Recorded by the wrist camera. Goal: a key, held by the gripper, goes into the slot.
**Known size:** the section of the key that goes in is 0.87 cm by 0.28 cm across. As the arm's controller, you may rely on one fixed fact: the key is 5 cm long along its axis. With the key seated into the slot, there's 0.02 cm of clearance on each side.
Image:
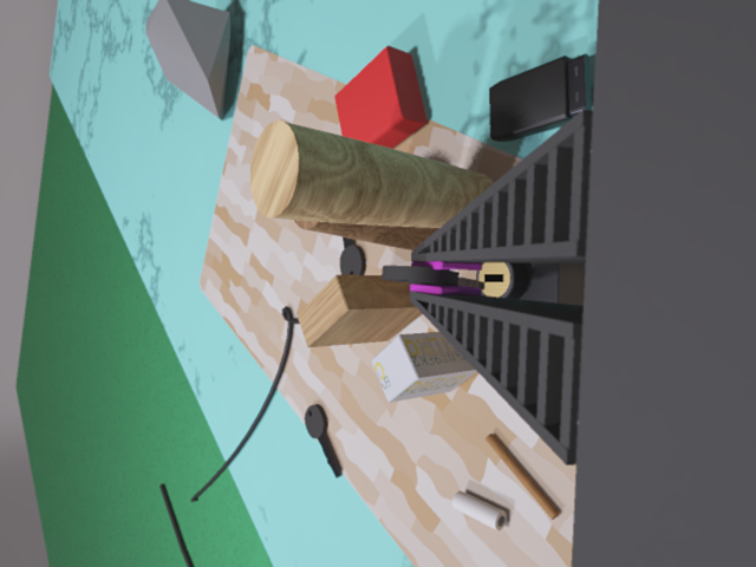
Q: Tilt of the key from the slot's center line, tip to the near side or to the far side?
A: Far side

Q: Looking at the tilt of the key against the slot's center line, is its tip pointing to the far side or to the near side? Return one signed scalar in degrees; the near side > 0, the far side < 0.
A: -13

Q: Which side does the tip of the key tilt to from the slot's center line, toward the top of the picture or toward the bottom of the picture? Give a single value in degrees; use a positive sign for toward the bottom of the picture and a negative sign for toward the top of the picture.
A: 4

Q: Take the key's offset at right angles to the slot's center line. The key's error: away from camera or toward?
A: Toward the camera.

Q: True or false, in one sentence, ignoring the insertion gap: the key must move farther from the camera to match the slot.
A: True, it must move farther from the camera.
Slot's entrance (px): (494, 278)
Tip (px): (481, 286)
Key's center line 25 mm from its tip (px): (445, 280)
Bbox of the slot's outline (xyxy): [484, 273, 503, 282]
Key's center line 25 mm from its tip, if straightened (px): (431, 285)
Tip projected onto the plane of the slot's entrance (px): (509, 286)
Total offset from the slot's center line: 8 mm
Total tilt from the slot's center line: 14 deg
